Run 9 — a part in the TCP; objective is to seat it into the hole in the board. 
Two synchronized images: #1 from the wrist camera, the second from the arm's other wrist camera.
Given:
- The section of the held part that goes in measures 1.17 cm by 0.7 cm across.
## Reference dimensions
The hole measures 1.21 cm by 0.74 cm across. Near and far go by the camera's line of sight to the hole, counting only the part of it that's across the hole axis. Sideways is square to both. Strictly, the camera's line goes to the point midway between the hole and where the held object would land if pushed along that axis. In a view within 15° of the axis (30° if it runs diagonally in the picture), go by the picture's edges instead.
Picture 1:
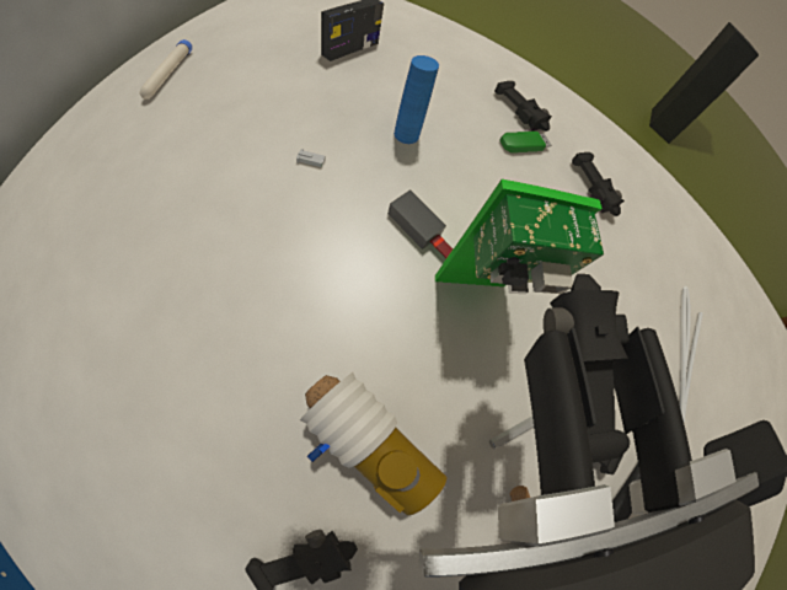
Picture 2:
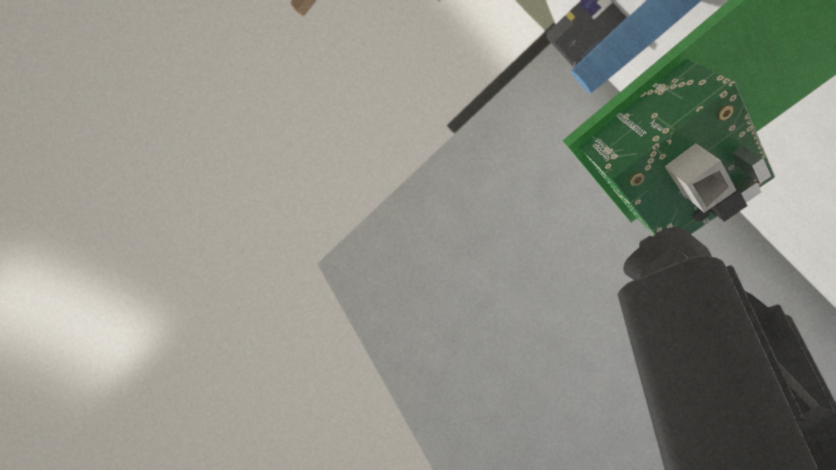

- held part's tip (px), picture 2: (648, 241)
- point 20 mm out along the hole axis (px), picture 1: (558, 336)
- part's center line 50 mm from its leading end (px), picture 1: (594, 414)
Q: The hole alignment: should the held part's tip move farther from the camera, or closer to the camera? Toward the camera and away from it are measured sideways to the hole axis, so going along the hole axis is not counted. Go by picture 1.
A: farther
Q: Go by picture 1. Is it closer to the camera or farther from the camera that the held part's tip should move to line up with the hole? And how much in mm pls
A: farther, 18.0 mm
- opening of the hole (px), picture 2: (711, 187)
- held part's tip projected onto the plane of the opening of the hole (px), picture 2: (645, 237)
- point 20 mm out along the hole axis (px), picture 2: (768, 231)
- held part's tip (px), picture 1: (581, 275)
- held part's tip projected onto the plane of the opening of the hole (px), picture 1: (580, 271)
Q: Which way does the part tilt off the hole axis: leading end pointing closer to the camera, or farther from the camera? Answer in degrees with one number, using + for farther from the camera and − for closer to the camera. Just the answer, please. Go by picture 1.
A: 0
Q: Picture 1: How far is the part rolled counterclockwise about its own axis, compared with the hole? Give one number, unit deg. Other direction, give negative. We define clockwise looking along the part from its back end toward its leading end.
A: 9
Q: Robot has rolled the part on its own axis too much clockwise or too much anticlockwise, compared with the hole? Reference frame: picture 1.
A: anticlockwise
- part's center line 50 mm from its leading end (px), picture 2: (786, 394)
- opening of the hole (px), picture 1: (553, 289)
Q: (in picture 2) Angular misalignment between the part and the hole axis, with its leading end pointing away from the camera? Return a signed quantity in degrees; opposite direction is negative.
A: 0
